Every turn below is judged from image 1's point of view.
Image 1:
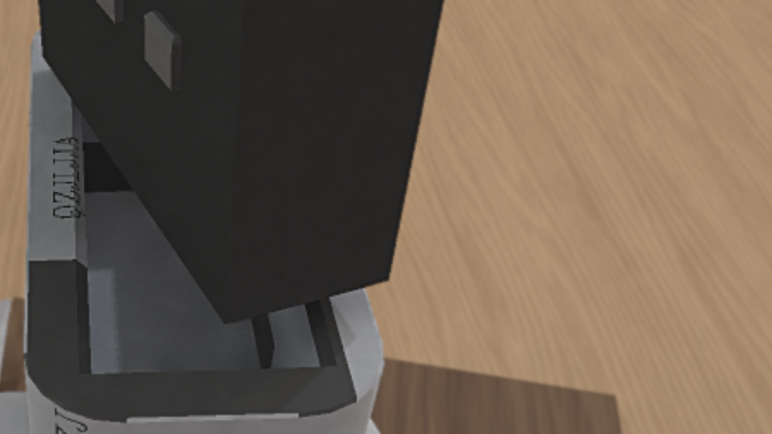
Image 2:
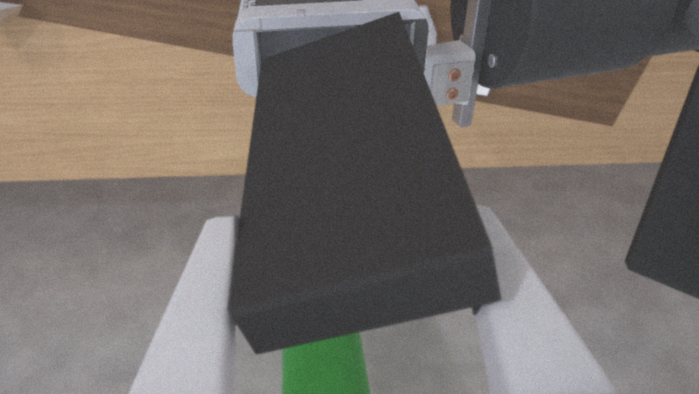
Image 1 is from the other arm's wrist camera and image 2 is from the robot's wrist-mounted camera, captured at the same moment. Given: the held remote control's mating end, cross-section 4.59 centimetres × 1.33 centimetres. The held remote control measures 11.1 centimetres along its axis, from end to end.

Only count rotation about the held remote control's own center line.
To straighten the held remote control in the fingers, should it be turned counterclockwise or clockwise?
clockwise
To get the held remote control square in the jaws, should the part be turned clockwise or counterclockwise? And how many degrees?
17° clockwise
